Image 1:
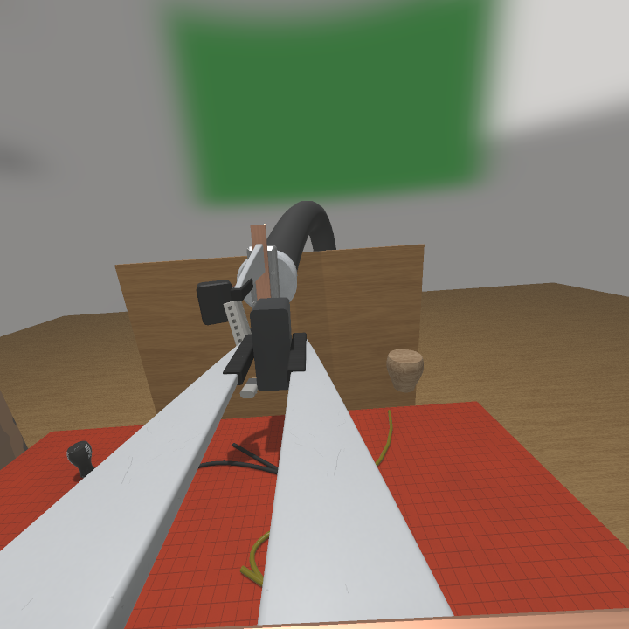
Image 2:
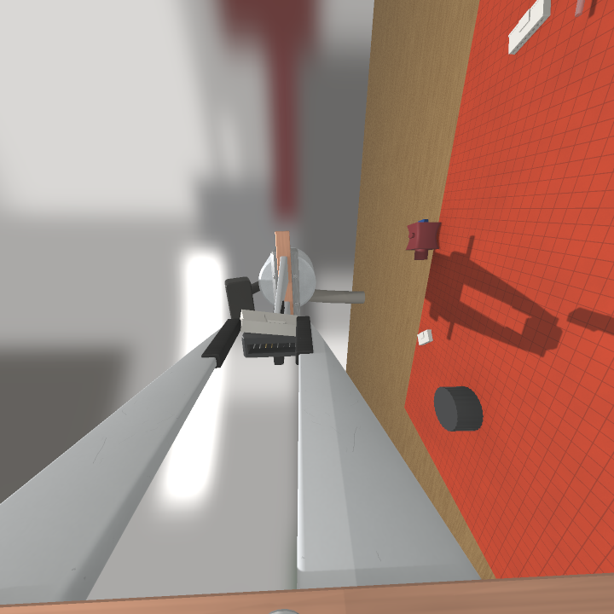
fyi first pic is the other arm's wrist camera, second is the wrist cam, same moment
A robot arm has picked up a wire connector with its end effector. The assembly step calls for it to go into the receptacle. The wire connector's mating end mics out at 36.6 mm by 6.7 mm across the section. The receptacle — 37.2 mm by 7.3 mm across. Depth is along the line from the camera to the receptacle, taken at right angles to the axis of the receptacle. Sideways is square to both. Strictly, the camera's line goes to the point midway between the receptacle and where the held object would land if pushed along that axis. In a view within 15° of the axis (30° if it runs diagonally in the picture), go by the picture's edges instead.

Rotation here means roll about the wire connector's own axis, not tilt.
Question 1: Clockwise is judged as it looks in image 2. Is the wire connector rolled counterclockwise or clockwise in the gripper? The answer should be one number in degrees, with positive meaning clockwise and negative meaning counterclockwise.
15
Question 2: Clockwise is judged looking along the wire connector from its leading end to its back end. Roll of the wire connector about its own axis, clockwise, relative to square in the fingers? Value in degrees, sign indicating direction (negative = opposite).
-15
